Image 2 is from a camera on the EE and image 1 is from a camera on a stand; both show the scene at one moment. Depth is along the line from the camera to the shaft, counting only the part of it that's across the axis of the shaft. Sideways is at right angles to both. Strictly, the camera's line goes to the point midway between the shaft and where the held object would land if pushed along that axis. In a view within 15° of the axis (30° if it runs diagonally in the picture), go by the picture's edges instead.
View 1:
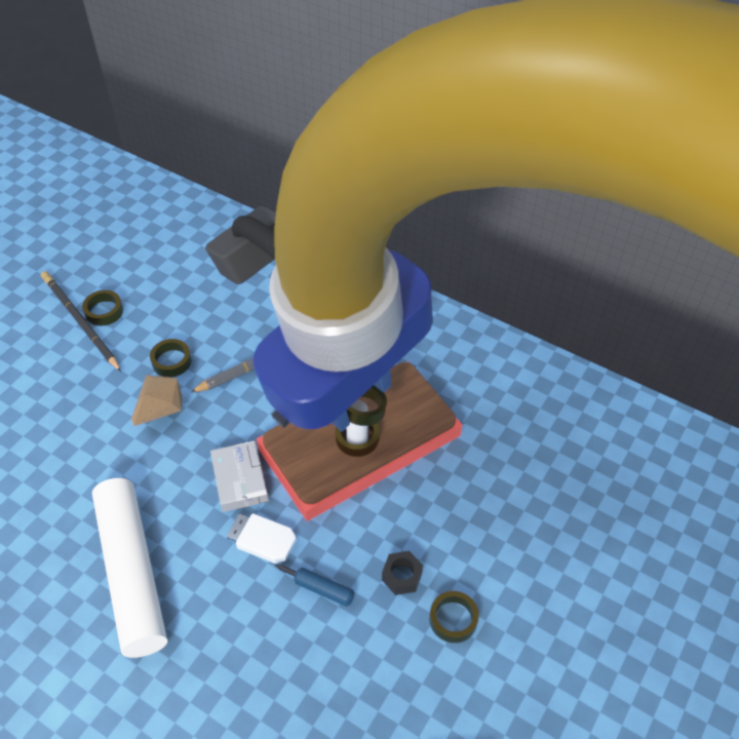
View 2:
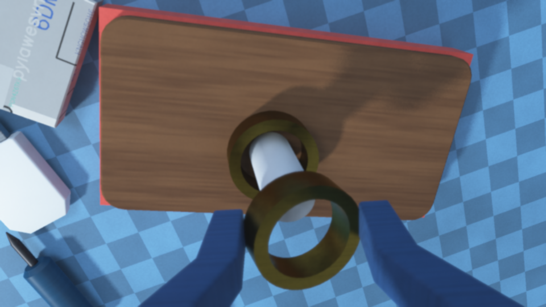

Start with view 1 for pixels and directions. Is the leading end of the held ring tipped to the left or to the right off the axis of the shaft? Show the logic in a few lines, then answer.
Leading end at [362, 409]
10 mm back along its center line: [363, 399]
If it were straight, that would be at [362, 401]
The difference has a component of 1.8 px to the right
At about 1.41 px/mm, that's 1.8 / 1.41 = 1.3 mm
Its back end leans asin(1.3 / 10) = 7° that way, so its leading end points to the left
So: left
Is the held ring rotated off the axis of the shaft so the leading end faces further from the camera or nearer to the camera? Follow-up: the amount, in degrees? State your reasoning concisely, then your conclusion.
Leading end at [362, 409]
10 mm back along its center line: [363, 399]
If it were straight, that would be at [362, 401]
The difference has a component of 1.6 px further from the camera
At about 1.14 px/mm, that's 1.6 / 1.14 = 1.4 mm
Its back end leans asin(1.4 / 10) = 8° that way, so its leading end points nearer to the camera
So: nearer, 8 degrees
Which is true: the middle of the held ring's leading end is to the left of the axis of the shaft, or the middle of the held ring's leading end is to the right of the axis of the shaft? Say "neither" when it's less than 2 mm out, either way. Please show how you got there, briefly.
Leading end at [362, 409], shaft at [357, 409]
Gap along the axis ≈ 4.5 mm
Pushed straight on, it lands at [362, 412]
Its miss has a component of 5.2 px to the right
Scale that way ≈ 1.38 px/mm
Offset = 5.2 / 1.38 = 3.8 mm
So: right
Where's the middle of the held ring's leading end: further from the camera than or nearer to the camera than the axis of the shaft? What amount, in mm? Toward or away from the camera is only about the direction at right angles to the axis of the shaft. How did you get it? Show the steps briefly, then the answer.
View 1: leading end at [362, 409], shaft at [357, 409]
View 2: leading end at [295, 221], shaft at [290, 199]
Let g be the gap along the axis, d the offset away from view 1's camera, and s the offset to the right in view 1
s ≈ 3.8 mm
In view 1 it looks -0.2 mm out along the axis: 0.58 g + 0.82 d = -0.2
In view 2 it looks 6.6 mm out along the axis: 0.52 g - 0.42 d + 0.75 s = 6.6
Solving: g = 4.5 mm, d = -3.4 mm
So: nearer, 3.4 mm
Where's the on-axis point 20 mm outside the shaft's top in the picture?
[356, 392]
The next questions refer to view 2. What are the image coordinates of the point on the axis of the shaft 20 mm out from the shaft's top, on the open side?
[305, 235]
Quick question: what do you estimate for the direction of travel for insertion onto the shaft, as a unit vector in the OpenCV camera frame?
[-0.17, -0.38, 0.91]
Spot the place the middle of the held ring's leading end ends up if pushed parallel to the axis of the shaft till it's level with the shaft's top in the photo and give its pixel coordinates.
[292, 213]
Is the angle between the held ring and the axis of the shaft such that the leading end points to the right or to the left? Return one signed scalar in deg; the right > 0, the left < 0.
-11
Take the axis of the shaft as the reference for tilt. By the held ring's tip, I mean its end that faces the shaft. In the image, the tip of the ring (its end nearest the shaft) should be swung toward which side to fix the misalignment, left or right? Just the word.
right
